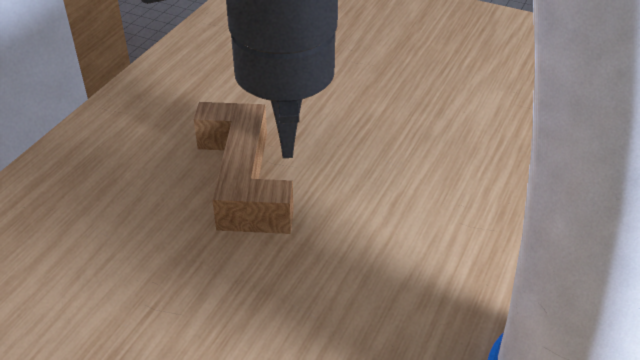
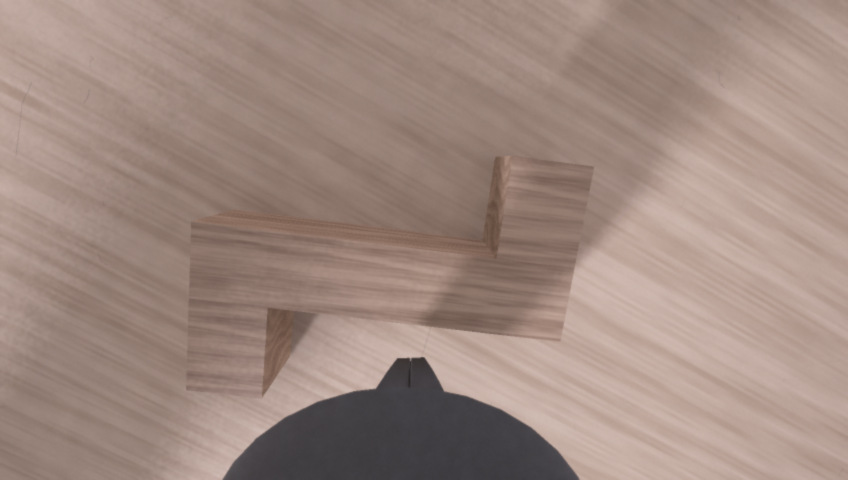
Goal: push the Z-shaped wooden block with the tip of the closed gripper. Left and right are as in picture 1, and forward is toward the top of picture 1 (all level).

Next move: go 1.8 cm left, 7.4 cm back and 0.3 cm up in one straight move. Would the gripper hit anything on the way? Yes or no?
Yes
